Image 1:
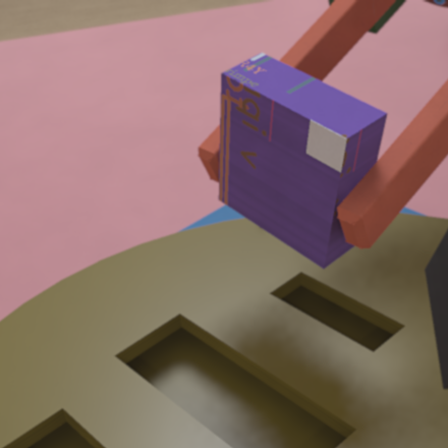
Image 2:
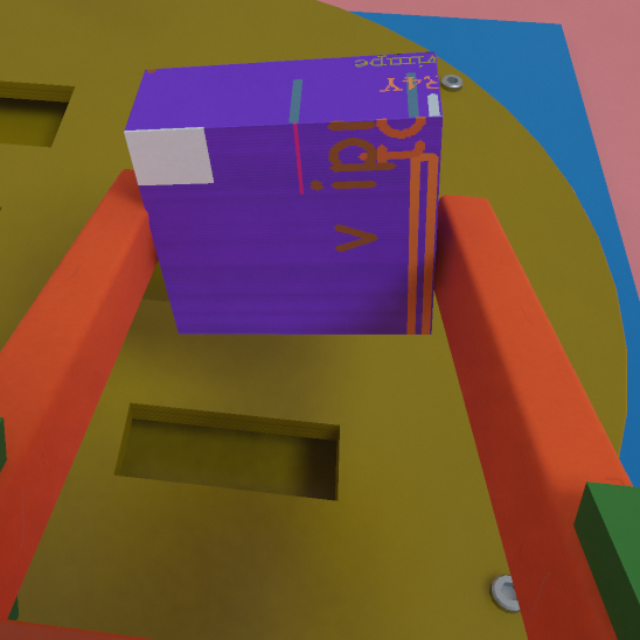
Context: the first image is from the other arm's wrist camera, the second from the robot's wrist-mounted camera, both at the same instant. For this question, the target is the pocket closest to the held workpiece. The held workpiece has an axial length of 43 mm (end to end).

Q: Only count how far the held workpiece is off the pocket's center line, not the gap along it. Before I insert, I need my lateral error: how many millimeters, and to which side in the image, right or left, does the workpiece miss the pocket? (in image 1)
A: 16 mm, left
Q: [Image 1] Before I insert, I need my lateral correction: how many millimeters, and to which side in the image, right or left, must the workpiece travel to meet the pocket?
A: 16 mm, right
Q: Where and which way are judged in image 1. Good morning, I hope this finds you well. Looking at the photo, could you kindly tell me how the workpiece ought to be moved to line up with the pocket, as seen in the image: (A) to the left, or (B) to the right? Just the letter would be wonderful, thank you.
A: B
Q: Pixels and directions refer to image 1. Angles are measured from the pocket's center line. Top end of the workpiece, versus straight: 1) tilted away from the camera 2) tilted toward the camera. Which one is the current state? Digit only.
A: 2
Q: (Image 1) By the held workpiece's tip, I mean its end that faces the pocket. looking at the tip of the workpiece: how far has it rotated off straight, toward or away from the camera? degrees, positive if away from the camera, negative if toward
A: +7°
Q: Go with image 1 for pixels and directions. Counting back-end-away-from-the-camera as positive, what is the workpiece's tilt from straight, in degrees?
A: -7 degrees
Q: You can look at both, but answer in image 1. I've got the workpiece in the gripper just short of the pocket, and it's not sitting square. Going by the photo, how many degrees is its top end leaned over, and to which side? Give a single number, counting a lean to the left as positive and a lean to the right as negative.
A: -5°
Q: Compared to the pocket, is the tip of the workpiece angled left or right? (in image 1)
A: Left.
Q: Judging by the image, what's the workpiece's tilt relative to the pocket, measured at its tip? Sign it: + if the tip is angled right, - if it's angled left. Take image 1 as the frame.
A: -5°
